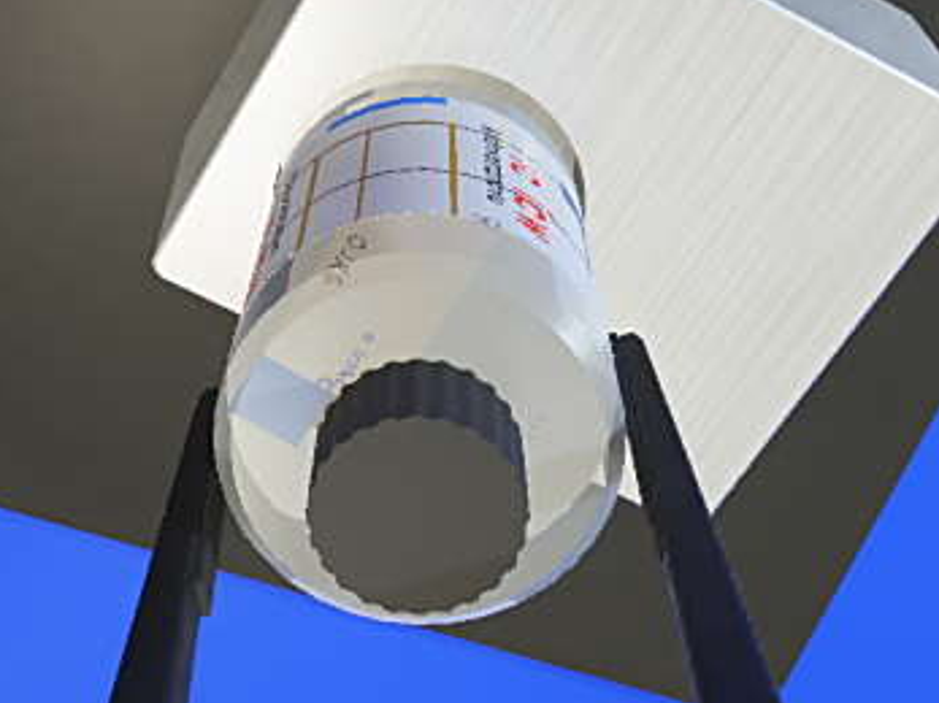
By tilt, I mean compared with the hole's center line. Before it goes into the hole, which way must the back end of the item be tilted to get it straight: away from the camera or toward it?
The back end must be tilted 7° away from the camera.
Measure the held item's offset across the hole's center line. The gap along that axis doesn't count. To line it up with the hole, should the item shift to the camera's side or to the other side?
the camera's side
